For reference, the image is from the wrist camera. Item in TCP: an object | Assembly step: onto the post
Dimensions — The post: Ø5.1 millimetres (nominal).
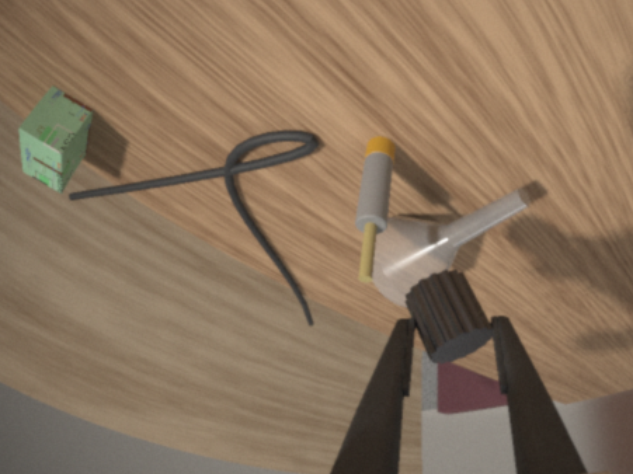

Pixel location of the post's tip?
[365, 279]

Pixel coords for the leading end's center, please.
[435, 289]

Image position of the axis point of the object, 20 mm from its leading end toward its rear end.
[458, 337]

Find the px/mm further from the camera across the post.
1.3

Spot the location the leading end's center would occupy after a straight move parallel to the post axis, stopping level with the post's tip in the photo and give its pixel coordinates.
[435, 278]

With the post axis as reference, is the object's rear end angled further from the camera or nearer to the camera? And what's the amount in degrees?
nearer, 5.0 degrees

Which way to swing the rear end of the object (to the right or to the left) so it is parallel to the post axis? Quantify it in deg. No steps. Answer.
left, 21.7 degrees
